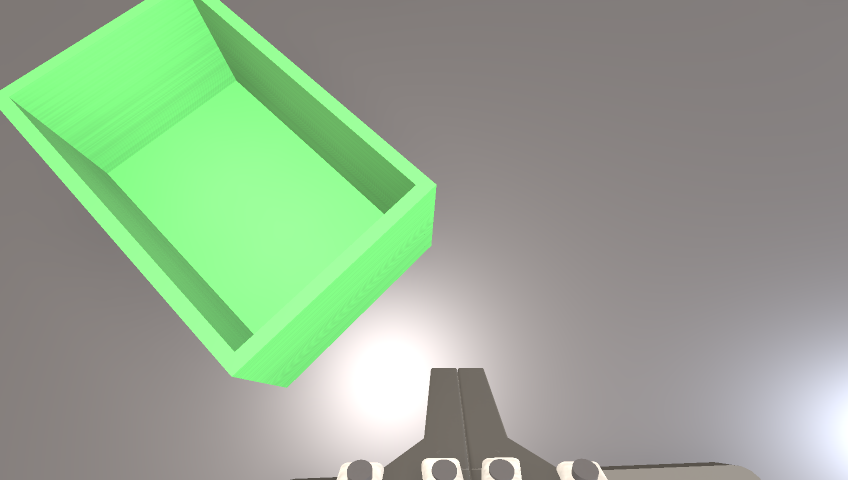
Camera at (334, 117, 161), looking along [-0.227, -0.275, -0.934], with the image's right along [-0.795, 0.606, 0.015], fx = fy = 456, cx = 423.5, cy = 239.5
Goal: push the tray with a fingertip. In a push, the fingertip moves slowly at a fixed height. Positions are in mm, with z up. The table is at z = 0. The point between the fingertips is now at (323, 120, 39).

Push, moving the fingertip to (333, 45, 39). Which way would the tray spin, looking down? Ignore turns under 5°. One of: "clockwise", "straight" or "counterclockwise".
straight
